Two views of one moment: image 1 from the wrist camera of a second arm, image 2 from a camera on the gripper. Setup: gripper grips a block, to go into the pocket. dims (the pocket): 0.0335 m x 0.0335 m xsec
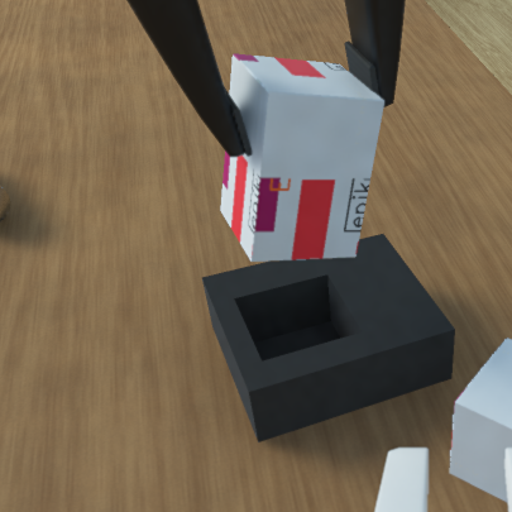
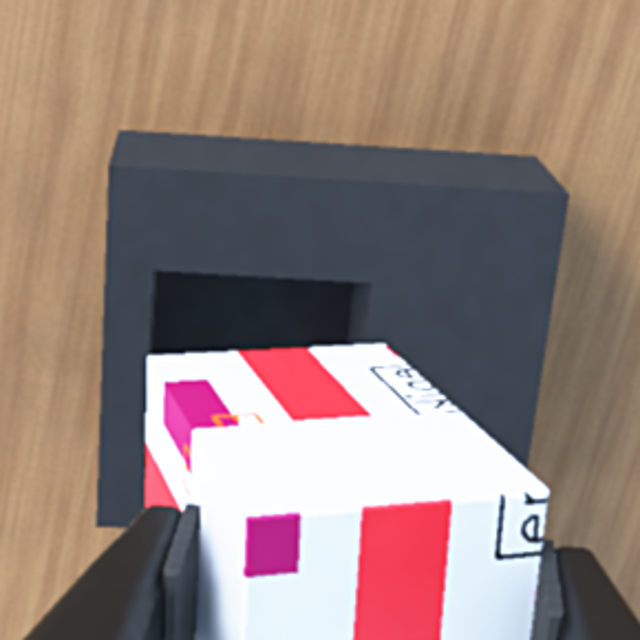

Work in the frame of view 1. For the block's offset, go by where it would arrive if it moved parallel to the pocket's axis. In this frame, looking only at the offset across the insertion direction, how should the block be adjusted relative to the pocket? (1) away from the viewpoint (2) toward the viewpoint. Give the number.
2
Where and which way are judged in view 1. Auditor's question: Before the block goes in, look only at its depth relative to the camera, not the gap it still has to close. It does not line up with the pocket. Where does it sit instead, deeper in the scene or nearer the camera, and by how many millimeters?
Deeper in the scene, 1.1 mm
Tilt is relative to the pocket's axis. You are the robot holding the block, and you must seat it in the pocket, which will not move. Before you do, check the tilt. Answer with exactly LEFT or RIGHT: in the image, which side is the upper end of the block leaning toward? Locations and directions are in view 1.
RIGHT
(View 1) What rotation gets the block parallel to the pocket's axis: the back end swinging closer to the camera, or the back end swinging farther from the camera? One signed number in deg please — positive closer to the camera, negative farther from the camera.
+7
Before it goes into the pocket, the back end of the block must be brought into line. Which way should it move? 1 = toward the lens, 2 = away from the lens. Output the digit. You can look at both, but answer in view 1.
1
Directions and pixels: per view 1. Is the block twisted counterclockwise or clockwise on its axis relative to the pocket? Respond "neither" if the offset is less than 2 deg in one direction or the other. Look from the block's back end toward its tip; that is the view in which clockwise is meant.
neither
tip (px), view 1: [287, 234]
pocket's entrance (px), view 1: [296, 314]
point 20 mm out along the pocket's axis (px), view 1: [291, 267]
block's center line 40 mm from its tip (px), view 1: [303, 106]
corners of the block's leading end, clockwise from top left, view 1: [220, 211], [317, 210], [355, 257], [251, 262]
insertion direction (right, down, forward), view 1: [-0.04, 0.75, 0.66]
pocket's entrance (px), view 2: [255, 377]
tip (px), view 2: [263, 462]
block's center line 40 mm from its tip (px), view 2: [363, 607]
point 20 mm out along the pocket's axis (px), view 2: [258, 432]
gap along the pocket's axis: 31.7 mm
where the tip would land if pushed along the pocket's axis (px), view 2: [256, 371]
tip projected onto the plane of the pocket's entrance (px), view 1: [296, 312]
